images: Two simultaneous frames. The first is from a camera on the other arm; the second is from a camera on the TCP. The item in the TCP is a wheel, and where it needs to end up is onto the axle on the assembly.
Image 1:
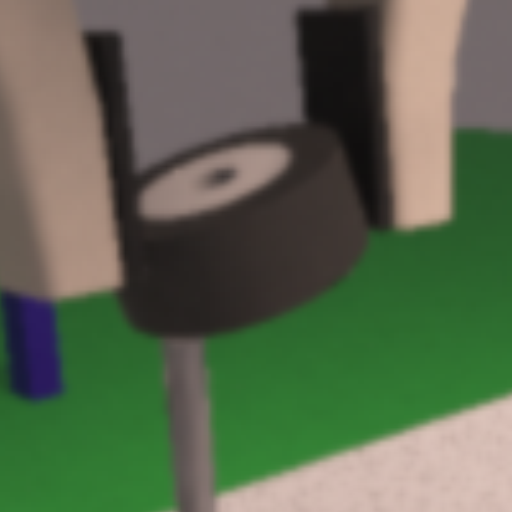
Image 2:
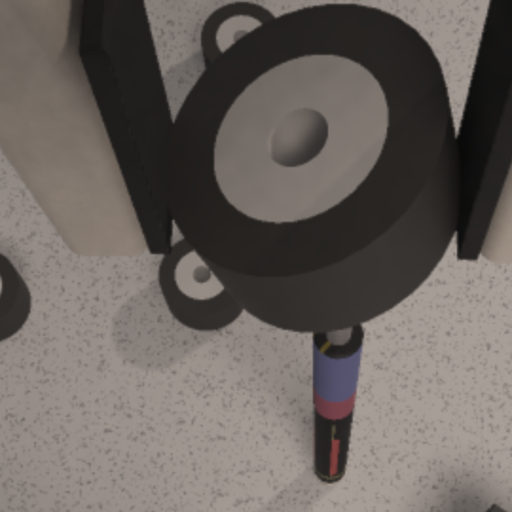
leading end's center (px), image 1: (249, 277)
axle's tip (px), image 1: (182, 338)
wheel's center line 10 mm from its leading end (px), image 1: (219, 199)
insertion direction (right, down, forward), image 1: [0.04, 0.96, 0.28]
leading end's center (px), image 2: (333, 214)
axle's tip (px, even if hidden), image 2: (351, 127)
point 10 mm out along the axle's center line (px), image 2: (354, 67)
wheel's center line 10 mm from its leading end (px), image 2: (305, 154)
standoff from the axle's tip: 12 mm
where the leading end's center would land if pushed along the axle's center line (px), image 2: (331, 270)
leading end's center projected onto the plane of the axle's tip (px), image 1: (256, 375)
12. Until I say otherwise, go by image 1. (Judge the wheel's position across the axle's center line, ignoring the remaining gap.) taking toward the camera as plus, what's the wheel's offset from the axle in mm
+19 mm
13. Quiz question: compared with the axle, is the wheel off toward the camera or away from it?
Toward it
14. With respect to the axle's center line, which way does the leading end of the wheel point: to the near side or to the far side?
far side
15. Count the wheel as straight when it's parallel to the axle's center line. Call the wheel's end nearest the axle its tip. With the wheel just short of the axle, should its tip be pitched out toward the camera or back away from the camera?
Out toward the camera
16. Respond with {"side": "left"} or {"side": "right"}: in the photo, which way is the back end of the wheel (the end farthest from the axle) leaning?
{"side": "left"}
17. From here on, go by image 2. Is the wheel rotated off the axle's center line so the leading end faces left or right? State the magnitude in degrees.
17.9° right
